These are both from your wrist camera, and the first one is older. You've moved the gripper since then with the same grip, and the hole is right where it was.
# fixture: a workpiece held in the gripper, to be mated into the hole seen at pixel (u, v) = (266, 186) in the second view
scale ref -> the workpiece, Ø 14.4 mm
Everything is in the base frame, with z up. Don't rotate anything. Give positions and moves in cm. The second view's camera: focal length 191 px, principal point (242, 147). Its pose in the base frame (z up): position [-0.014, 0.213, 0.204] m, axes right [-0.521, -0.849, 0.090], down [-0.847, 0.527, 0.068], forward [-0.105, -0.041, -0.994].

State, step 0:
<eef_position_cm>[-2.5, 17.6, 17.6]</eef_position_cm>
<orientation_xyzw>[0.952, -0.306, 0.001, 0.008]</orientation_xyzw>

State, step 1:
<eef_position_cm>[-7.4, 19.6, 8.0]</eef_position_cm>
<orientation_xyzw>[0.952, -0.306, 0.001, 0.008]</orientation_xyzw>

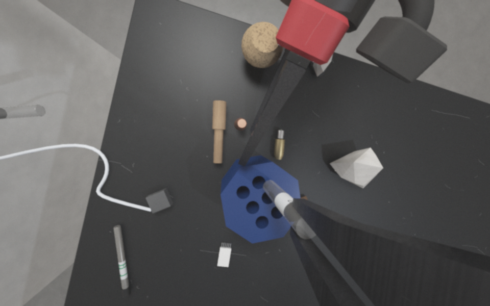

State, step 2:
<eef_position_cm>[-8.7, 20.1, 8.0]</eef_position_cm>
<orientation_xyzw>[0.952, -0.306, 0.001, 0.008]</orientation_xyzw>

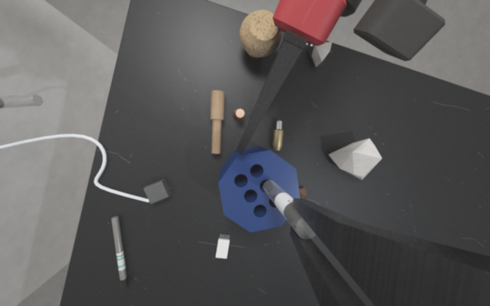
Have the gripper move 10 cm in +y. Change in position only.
[0.0, 10.0, 0.0]
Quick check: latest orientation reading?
[0.952, -0.306, 0.001, 0.008]
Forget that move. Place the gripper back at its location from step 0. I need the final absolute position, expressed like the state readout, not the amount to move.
[-2.5, 17.6, 17.6]
